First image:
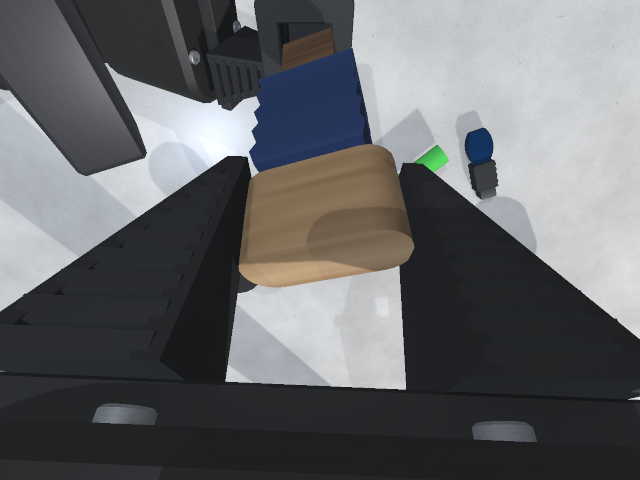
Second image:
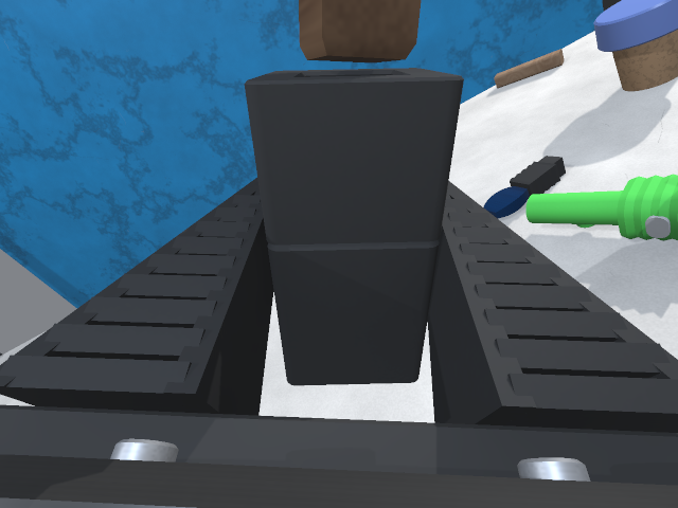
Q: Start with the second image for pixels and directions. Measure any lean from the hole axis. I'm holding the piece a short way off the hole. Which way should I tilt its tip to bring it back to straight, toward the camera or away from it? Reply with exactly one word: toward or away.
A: away

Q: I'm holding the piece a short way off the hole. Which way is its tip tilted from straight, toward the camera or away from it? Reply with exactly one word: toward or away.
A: toward

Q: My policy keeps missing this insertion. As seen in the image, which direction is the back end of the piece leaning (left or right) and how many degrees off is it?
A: Right, 2 degrees

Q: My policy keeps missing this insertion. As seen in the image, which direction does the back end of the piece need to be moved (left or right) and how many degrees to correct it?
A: Left, 2 degrees

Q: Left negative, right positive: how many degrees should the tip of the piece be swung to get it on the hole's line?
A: 2°

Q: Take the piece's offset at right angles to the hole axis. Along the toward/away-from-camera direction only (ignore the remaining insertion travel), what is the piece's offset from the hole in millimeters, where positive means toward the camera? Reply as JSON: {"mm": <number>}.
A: {"mm": -2.8}

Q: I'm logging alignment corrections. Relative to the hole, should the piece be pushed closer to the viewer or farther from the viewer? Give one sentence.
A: It should be pushed closer to the viewer.

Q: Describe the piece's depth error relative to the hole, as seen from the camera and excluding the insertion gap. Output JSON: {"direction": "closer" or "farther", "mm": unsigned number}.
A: {"direction": "farther", "mm": 2.8}
